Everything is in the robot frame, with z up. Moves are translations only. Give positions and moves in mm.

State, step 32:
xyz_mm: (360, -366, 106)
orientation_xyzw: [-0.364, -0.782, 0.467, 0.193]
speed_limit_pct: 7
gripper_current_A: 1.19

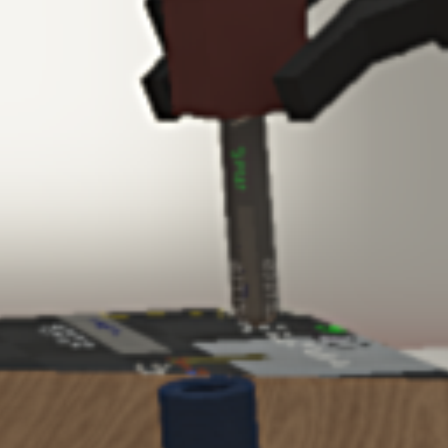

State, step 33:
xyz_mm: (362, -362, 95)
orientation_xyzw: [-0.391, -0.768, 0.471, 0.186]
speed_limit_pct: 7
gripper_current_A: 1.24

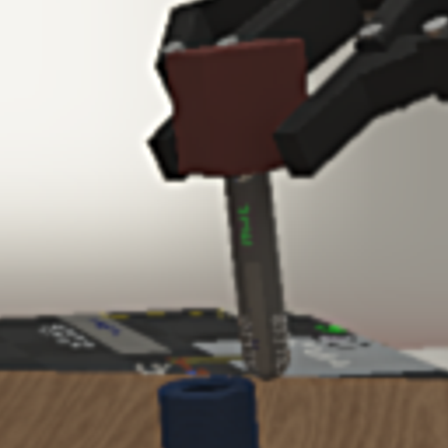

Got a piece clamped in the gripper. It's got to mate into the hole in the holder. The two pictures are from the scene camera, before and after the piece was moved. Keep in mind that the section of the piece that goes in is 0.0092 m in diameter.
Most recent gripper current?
1.24 A

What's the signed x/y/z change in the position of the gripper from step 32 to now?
(2, 4, -11)

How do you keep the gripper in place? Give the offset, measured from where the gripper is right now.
(0, 0, 0)
